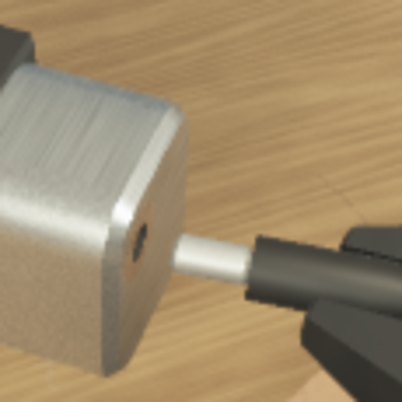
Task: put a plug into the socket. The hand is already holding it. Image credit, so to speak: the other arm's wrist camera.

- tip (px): [173, 252]
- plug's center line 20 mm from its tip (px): [316, 280]
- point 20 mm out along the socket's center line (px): [277, 283]
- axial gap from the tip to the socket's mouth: 4.9 mm
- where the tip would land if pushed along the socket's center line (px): [139, 242]
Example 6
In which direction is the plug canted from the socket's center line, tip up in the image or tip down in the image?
down
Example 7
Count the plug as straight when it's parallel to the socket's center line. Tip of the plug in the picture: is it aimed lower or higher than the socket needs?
lower
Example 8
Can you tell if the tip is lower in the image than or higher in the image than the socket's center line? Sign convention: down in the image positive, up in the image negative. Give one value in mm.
-0.1
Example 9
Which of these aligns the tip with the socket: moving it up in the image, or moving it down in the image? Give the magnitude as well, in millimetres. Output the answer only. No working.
0.1 mm down
